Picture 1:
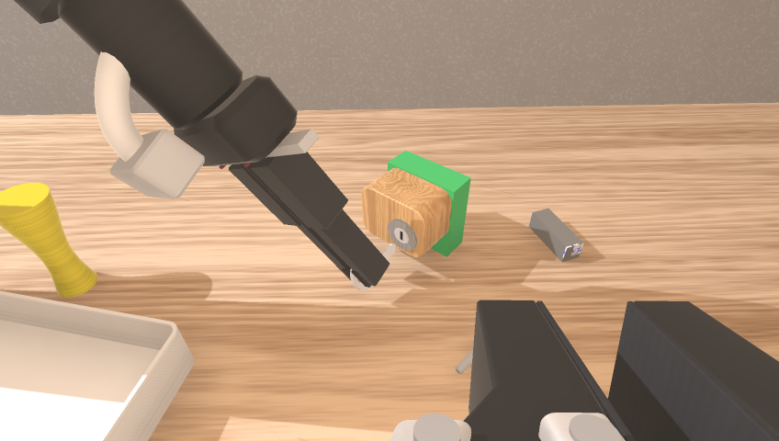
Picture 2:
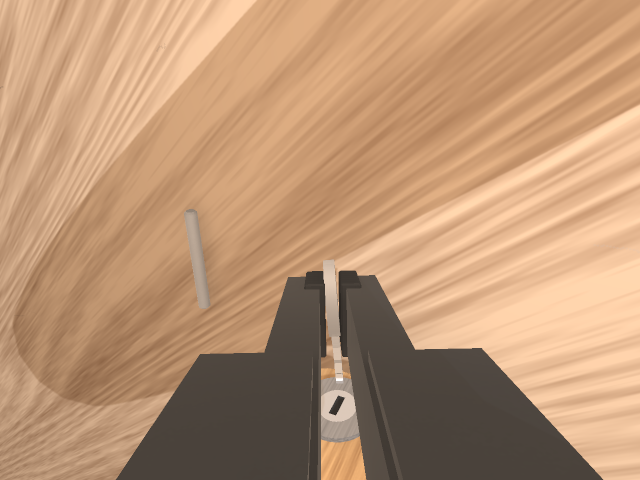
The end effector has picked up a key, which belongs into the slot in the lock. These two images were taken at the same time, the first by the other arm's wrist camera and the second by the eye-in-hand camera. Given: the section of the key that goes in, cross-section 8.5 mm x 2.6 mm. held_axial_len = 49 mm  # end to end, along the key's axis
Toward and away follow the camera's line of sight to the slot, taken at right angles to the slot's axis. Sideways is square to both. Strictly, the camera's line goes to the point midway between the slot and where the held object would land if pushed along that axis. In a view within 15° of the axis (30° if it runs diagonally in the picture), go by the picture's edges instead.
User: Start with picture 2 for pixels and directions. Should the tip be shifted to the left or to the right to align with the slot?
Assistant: left
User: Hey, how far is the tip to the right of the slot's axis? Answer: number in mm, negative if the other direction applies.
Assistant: 1
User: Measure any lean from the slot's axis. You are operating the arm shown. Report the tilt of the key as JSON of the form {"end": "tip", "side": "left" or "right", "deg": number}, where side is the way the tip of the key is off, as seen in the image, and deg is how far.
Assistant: {"end": "tip", "side": "right", "deg": 3}
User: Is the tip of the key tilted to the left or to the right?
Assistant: The tip is tilted to the right.
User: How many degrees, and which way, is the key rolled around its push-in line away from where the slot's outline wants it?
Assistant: 26° counterclockwise.
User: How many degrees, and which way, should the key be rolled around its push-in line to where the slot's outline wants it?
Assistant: 26° clockwise.
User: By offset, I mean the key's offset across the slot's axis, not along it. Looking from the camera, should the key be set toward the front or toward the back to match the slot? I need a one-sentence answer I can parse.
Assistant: It should be set toward the front.
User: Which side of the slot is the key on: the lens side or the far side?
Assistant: the far side
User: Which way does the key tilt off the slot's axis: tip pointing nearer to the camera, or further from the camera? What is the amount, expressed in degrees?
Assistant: 1° nearer
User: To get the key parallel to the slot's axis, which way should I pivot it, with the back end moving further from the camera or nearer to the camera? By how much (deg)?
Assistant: 1° nearer
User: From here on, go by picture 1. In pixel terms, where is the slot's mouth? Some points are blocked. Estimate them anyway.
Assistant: (401, 235)
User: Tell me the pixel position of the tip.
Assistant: (394, 245)
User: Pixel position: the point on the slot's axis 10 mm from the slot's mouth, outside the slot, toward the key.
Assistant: (393, 242)
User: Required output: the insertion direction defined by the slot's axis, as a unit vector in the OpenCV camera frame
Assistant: [0.64, -0.50, 0.58]
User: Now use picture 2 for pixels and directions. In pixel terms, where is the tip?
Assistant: (339, 380)
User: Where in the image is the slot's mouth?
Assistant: (337, 405)
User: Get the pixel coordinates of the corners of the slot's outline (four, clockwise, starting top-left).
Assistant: (338, 395), (345, 397), (335, 415), (328, 413)
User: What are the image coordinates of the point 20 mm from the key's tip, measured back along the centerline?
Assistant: (335, 337)
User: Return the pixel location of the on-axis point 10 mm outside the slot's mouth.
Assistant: (336, 385)
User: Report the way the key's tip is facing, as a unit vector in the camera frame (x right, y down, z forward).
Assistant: [0.09, 0.89, 0.44]
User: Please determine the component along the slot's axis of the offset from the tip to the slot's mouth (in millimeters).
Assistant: 9
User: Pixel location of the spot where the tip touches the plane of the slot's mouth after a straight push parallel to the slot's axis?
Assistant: (340, 398)
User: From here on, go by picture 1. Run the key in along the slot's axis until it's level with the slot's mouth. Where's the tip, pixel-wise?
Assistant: (401, 238)
